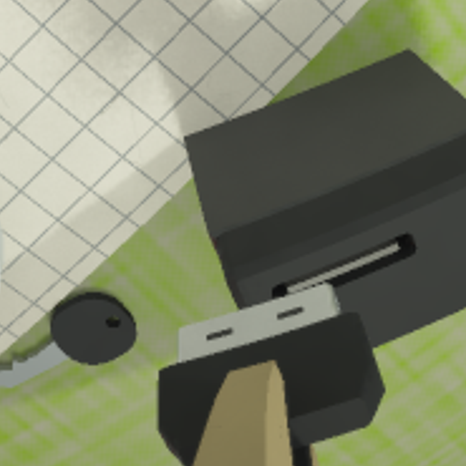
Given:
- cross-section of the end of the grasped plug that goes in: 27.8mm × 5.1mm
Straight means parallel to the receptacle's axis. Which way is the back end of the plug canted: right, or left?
It's canted left.

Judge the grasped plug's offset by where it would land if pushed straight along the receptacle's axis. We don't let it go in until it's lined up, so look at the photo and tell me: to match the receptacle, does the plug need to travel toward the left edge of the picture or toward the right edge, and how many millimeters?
Toward the right edge, 17.5 mm
